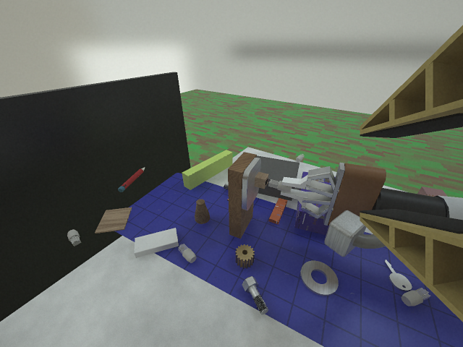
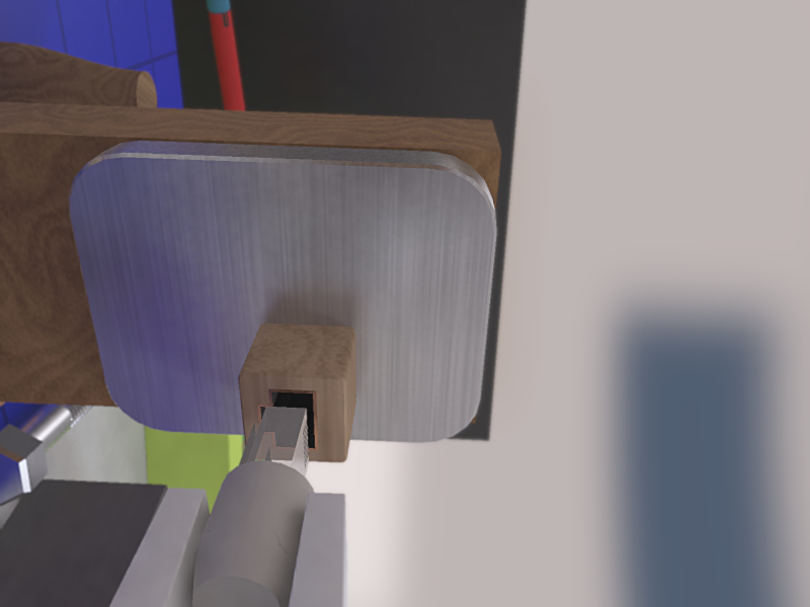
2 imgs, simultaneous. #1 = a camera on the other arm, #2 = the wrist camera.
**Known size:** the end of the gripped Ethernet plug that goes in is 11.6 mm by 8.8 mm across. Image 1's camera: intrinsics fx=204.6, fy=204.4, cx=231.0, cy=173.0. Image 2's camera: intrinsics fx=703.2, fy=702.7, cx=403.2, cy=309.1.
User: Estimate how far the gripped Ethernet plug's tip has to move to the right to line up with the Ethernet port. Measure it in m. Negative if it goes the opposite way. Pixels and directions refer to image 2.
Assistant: +0.0003
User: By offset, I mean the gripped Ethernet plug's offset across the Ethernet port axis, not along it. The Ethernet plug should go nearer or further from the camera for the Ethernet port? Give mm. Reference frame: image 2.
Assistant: Further, 1.0 mm.
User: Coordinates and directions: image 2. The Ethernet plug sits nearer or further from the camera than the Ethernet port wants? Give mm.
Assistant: Nearer, 1.0 mm.
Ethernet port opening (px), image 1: [266, 181]
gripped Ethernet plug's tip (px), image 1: [269, 182]
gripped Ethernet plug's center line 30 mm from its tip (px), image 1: [288, 187]
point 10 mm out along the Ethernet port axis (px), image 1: [272, 183]
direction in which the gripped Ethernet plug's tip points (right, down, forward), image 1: [-0.90, -0.24, 0.37]
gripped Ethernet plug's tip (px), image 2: [288, 434]
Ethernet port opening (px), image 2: [294, 420]
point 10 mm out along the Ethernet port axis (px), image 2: [283, 458]
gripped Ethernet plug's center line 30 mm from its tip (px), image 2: [245, 579]
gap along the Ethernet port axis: 0.0050 m
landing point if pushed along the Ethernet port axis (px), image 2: [293, 416]
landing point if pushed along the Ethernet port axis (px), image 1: [266, 181]
